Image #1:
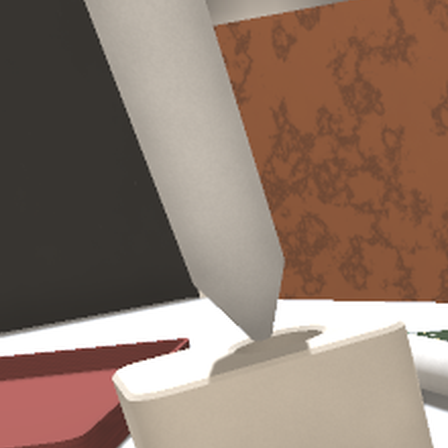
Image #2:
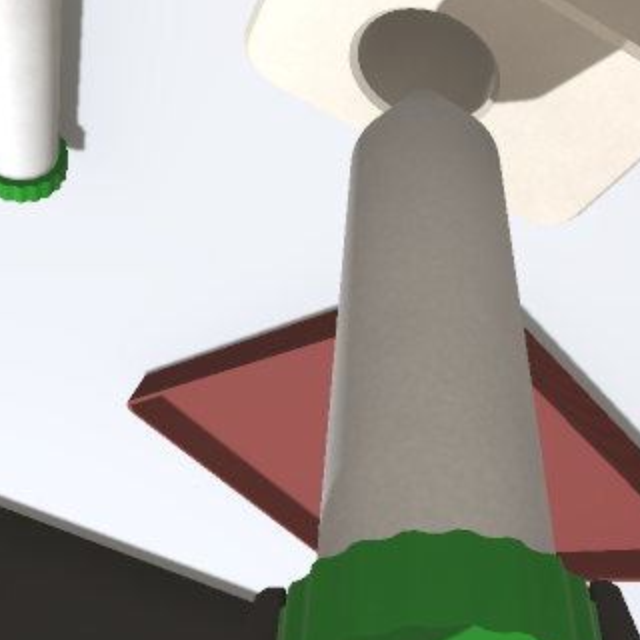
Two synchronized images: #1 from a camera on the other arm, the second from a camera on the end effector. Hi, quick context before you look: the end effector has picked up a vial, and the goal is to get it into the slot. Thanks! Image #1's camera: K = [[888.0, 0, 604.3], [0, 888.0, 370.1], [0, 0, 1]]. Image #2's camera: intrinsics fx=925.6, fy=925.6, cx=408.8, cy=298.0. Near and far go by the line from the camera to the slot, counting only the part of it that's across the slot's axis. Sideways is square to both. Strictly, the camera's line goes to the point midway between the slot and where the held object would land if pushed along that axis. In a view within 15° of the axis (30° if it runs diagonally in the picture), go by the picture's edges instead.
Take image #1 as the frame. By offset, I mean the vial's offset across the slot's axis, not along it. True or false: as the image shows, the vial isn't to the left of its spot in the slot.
False

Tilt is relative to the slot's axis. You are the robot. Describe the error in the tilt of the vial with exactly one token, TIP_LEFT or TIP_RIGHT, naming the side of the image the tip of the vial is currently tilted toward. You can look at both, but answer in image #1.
TIP_RIGHT

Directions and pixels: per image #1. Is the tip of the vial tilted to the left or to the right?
The tip is tilted to the right.

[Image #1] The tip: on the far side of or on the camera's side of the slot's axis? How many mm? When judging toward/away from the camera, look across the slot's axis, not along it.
far side, 5 mm

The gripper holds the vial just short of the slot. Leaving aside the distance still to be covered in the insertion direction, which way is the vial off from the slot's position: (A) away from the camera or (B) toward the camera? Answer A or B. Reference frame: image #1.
A

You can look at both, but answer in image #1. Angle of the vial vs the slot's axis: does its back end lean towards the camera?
yes

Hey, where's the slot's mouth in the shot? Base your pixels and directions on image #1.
[277, 338]

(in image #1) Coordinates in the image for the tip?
[261, 335]

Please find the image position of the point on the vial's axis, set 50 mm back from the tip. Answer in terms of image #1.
[208, 182]

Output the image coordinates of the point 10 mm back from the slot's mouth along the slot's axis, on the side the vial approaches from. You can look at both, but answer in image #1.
[269, 306]

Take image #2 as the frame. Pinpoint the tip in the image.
[423, 103]

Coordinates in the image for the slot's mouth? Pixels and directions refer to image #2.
[423, 72]

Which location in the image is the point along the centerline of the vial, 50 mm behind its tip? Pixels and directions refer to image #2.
[428, 267]

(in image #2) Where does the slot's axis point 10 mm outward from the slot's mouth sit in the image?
[409, 109]

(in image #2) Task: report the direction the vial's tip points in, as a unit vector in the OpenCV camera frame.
[0.00, -0.65, 0.76]

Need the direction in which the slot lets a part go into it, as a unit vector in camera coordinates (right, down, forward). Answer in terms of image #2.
[0.26, -0.79, 0.55]

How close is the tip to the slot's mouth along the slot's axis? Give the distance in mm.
1 mm

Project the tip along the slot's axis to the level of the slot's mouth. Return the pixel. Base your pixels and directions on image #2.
[425, 98]

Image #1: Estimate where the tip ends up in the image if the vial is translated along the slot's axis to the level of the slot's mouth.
[262, 339]
